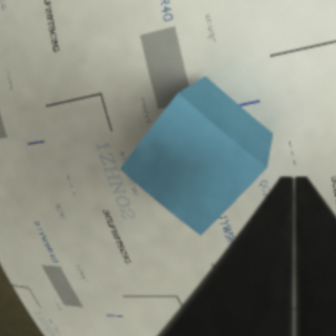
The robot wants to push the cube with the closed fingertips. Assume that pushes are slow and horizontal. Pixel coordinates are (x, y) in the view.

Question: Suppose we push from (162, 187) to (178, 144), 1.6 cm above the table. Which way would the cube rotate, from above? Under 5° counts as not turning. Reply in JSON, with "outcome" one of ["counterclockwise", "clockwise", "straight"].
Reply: {"outcome": "clockwise"}

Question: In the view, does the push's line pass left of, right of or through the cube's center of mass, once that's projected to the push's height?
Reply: Left of it

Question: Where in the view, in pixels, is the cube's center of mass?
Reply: (201, 151)

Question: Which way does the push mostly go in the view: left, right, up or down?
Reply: up
